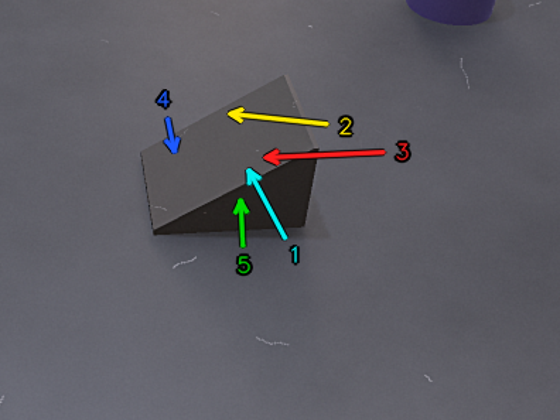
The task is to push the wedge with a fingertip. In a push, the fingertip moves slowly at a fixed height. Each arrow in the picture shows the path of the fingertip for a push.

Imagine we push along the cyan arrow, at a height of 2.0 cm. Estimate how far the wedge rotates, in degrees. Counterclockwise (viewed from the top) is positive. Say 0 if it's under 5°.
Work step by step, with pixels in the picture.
The push goes from (284, 237) to (249, 170).
In the picture, it goes mostly up.
The center of mass is at (242, 163). Projected to the push's height, it's at (243, 154).
The push's line passes through the center of mass.
Pushing up, through the center of mass, slides it with almost no turn.
Answer: 0
